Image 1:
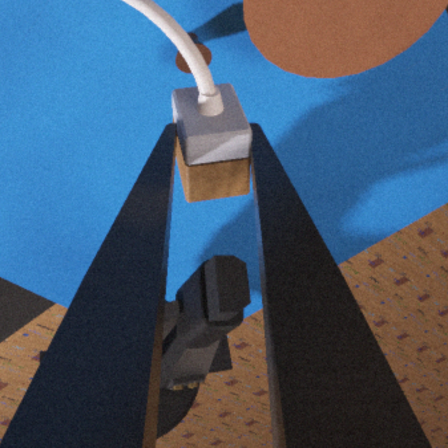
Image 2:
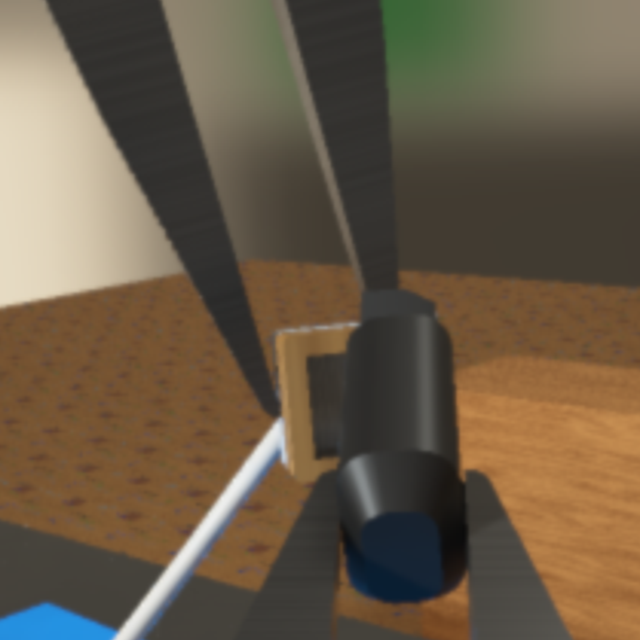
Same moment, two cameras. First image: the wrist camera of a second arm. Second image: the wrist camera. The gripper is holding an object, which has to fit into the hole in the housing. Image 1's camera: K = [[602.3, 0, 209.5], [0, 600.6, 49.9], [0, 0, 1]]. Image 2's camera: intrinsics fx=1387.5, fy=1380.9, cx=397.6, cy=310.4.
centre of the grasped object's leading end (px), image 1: [233, 282]
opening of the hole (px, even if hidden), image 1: [210, 169]
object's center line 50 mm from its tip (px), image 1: [193, 316]
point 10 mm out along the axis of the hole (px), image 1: [210, 192]
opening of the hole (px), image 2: [342, 404]
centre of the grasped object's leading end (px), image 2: [402, 340]
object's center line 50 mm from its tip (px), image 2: [402, 540]
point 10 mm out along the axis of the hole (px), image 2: [350, 410]
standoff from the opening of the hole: 38.6 mm
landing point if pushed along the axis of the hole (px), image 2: [363, 329]
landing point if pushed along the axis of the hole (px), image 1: [235, 196]
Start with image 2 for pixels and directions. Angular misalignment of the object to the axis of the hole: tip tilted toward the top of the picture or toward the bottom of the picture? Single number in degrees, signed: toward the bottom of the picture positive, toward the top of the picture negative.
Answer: -27
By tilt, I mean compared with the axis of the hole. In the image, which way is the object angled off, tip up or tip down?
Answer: Tip up
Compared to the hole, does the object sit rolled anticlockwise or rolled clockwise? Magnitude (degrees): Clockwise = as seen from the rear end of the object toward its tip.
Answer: anticlockwise, 2°
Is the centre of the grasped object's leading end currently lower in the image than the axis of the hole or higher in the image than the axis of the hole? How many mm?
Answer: higher, 13.8 mm
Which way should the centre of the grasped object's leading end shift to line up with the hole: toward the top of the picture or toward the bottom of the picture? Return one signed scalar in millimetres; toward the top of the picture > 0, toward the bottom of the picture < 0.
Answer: -13.8
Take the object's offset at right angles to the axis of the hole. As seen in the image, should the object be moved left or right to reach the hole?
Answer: Left
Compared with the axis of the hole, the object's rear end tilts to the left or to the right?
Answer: left
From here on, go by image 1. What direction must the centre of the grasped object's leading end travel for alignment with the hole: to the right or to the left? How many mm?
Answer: left, 7.8 mm
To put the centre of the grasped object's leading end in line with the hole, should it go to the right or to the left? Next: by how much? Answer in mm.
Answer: left, 7.8 mm
